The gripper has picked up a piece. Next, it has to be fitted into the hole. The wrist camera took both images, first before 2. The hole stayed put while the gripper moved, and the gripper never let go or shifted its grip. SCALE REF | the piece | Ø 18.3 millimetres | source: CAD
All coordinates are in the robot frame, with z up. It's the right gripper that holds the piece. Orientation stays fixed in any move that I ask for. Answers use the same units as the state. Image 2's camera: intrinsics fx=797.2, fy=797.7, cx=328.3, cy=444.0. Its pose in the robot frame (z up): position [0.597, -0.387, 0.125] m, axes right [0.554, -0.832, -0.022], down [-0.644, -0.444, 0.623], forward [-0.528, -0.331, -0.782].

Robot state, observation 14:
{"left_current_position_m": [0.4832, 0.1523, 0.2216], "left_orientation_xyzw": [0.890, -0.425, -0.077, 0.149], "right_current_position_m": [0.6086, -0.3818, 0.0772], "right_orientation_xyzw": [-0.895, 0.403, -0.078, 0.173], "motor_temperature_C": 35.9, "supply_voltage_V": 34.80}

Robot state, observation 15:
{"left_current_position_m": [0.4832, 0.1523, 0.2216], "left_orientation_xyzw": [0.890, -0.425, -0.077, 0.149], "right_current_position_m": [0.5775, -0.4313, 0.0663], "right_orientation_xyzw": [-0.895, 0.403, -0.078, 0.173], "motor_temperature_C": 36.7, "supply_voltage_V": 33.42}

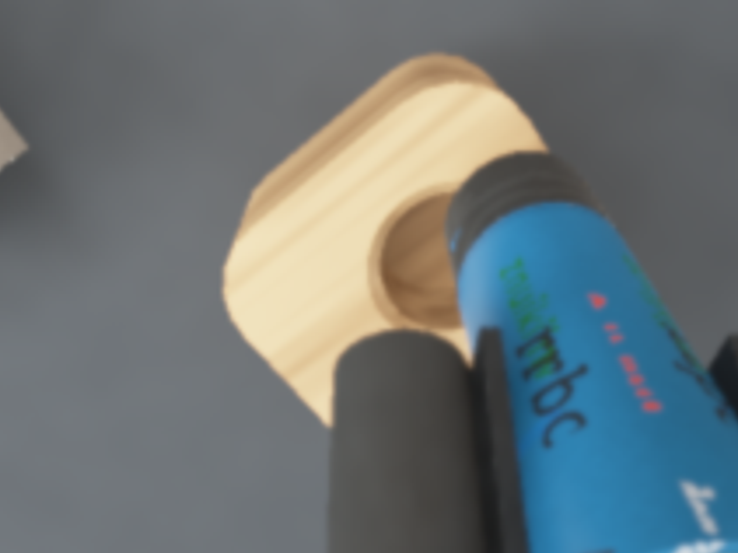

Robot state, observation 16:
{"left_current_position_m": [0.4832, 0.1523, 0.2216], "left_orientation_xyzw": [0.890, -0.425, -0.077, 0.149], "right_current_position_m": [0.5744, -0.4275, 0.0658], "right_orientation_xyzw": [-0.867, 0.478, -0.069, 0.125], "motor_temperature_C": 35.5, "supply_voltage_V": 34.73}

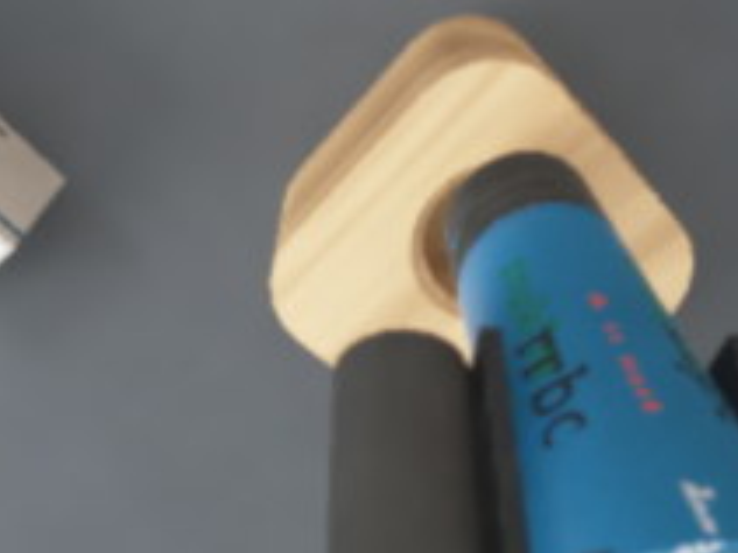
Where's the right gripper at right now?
[0.5744, -0.4275, 0.0658]
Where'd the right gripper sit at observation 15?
[0.5775, -0.4313, 0.0663]
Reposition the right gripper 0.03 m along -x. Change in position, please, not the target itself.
[-0.0300, 0.0000, 0.0000]
